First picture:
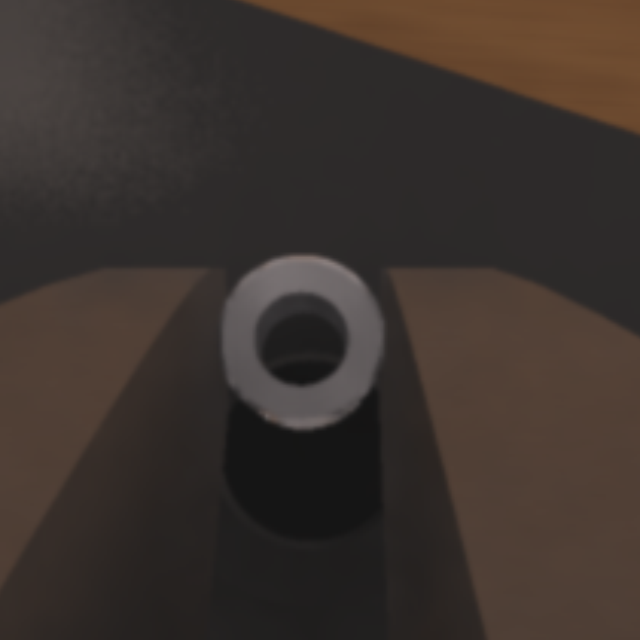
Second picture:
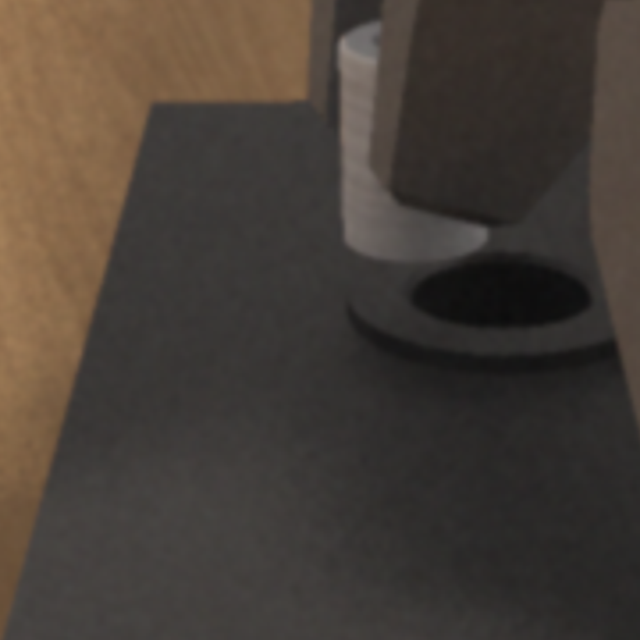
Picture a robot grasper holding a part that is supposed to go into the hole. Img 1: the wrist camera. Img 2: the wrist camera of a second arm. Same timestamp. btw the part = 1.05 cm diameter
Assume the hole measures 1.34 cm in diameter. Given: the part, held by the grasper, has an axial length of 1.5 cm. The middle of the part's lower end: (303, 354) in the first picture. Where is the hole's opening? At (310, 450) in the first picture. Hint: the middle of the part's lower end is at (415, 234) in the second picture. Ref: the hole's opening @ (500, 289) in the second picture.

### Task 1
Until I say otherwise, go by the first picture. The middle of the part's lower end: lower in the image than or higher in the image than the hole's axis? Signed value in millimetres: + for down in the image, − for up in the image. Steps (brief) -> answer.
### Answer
Leading end at (303, 354), hole at (310, 450)
Gap along the axis ≈ 5.6 mm
Pushed straight in, it lands at (304, 358)
Its miss has a component of 91.5 px up in the image
Scale that way ≈ 13.49 px/mm
Offset = 91.5 / 13.49 = 6.8 mm
Final answer: -6.8
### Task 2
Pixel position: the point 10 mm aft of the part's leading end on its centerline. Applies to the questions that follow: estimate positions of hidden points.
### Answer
(302, 344)
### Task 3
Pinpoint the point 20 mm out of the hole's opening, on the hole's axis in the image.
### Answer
(307, 449)
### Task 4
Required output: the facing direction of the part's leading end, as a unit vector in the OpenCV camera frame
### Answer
[-0.01, 0.07, 1.00]
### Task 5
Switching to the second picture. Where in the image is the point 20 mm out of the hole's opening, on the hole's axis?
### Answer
(501, 35)
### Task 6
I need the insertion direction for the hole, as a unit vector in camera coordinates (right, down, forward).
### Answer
[0.05, 0.94, 0.34]
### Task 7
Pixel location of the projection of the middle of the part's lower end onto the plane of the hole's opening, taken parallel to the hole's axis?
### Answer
(416, 303)
